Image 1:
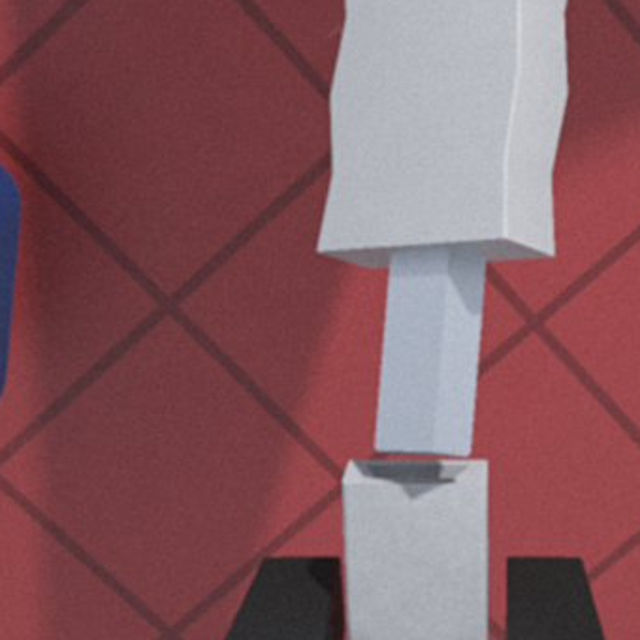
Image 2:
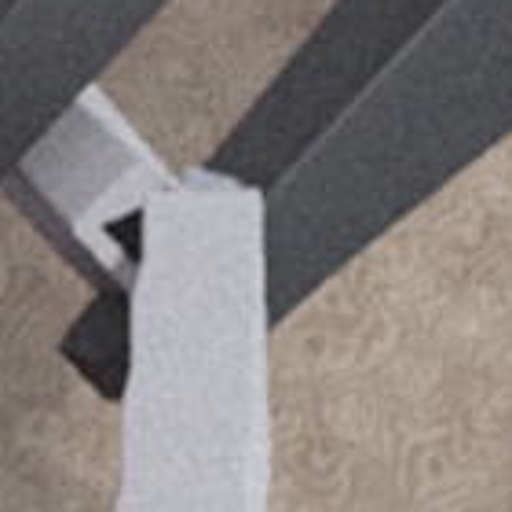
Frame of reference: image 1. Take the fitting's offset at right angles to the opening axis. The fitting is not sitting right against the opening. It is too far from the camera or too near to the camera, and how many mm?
Too near to the camera, by 4 mm.
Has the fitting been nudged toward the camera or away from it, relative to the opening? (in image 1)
Toward it
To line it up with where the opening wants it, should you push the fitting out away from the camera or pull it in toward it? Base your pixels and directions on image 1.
Push out
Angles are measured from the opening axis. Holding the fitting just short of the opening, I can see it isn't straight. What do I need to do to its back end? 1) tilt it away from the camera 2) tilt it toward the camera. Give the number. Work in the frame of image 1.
2
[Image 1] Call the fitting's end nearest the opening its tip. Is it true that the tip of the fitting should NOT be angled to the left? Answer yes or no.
yes
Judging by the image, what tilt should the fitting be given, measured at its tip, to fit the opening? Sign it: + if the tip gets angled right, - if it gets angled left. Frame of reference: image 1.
6°
